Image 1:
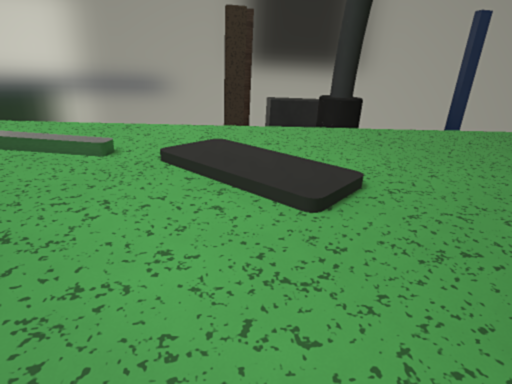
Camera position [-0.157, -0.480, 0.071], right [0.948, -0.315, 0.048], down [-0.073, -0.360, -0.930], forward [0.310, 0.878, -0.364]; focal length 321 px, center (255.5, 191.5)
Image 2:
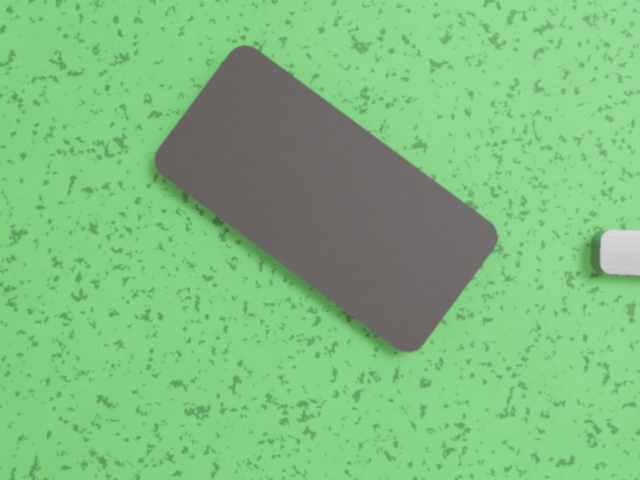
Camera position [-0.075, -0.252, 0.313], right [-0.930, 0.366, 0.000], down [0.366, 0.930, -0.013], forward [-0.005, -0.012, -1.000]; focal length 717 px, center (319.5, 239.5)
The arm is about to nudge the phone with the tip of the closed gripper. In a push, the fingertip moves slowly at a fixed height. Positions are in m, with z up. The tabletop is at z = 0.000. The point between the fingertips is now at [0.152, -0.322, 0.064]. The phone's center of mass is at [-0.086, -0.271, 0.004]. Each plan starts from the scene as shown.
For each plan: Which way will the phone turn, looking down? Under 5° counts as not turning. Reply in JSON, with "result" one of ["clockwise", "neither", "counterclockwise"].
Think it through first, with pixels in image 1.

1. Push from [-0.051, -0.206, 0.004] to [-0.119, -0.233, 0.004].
Center of mass: [253, 165]
Path: [267, 143] to [198, 153]
Looking along the push, its line passes 0.048 m right of the center of mass.
Pushing on the right turns it counterclockwise.
Answer: {"result": "counterclockwise"}

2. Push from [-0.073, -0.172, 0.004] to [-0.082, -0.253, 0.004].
Center of mass: [253, 165]
Path: [235, 136] to [251, 158]
Looking along the push, its line passes 0.002 m left of the center of mass.
The fingertip meets that side 51° from head-on, so it slides along it, and the force ends up right of the center of mass.
That turns it counterclockwise.
Answer: {"result": "counterclockwise"}
